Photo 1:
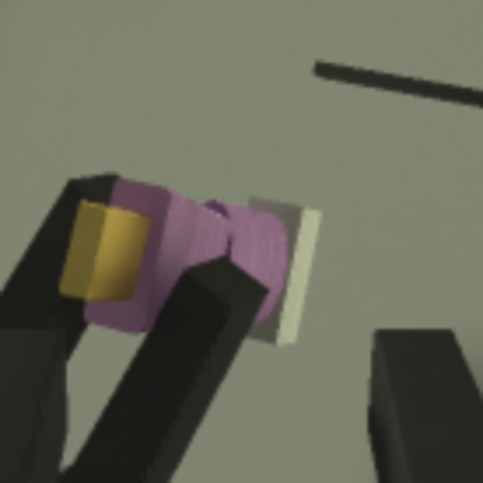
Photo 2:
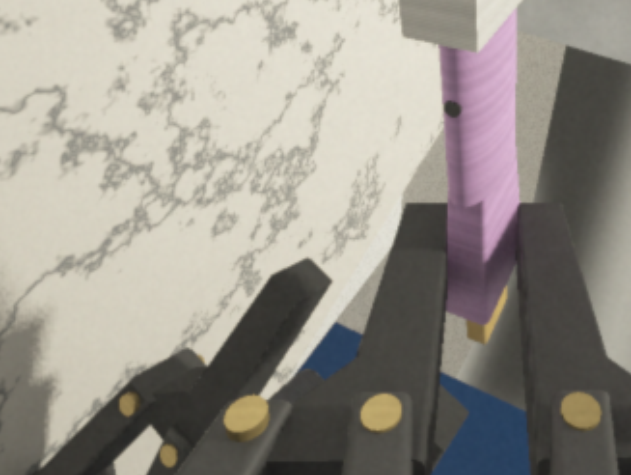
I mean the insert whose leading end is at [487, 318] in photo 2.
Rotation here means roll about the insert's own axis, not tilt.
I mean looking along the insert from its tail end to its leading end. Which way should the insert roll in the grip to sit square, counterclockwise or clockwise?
counterclockwise

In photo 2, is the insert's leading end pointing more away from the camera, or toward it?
away
